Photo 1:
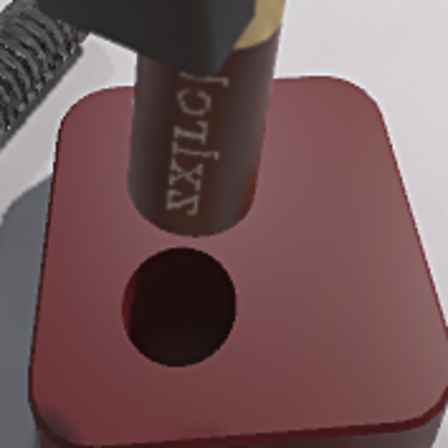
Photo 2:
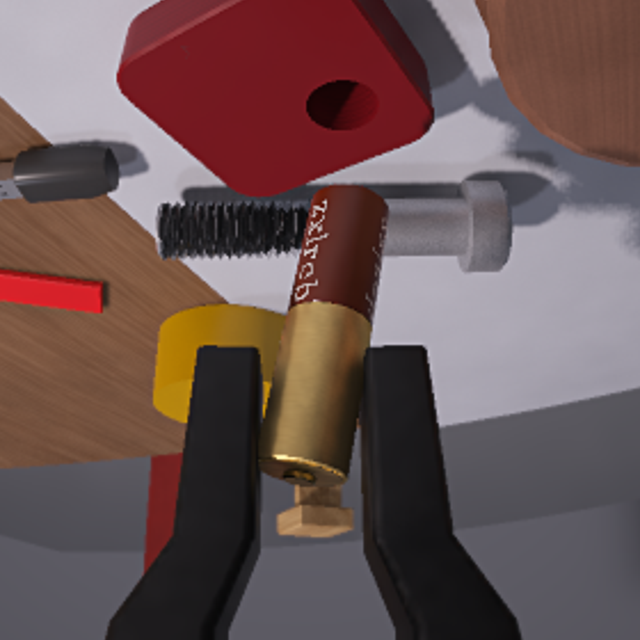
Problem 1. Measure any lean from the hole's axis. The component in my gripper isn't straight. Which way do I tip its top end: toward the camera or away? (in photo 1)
Toward the camera.

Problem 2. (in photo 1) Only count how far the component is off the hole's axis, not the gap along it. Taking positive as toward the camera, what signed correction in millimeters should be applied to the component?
-2 mm

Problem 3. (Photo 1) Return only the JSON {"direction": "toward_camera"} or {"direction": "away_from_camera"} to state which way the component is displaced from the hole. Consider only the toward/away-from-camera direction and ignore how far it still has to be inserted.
{"direction": "toward_camera"}

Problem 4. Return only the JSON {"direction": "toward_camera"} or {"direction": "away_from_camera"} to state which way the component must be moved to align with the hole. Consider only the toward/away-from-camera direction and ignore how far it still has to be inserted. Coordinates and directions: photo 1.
{"direction": "away_from_camera"}

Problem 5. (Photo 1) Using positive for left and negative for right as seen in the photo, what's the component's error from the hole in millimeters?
-2 mm

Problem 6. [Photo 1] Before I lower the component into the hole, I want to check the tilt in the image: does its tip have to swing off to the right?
Yes

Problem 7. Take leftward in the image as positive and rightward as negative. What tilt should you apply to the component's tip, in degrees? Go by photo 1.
-6°
